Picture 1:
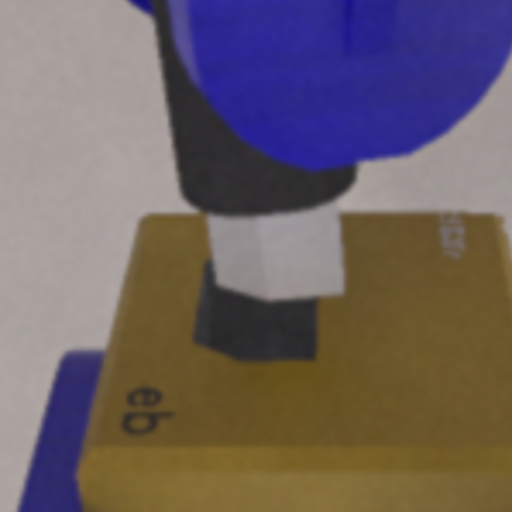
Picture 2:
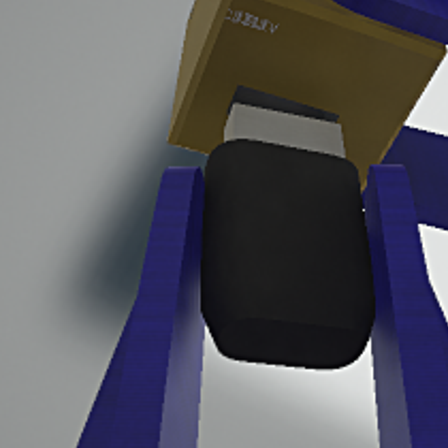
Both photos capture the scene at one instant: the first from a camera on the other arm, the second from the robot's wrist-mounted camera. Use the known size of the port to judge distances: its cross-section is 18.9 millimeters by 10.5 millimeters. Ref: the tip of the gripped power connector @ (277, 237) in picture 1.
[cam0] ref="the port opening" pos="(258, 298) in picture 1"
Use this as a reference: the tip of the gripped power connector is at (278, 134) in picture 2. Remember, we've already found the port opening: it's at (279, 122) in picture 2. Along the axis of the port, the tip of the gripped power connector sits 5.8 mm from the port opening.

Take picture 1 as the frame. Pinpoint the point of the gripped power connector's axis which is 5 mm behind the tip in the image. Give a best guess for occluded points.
(271, 187)

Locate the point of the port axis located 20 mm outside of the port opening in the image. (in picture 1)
(250, 87)

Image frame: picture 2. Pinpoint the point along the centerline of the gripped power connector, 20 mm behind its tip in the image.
(284, 224)

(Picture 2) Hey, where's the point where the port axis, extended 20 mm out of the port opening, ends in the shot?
(279, 199)

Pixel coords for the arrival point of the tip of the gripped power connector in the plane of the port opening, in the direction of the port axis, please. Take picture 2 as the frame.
(278, 113)

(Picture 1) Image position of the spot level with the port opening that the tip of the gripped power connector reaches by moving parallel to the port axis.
(278, 294)

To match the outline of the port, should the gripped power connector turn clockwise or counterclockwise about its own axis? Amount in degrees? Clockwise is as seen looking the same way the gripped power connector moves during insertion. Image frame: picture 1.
4° clockwise

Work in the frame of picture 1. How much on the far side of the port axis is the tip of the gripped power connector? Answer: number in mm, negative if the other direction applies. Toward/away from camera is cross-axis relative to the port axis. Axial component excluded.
1

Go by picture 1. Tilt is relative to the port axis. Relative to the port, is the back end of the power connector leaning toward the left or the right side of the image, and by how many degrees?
Toward the left side, 4 degrees

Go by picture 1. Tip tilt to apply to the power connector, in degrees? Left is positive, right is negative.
+4°

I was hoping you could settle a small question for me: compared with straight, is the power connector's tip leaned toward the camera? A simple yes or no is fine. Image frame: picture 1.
No

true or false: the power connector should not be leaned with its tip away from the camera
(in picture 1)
true
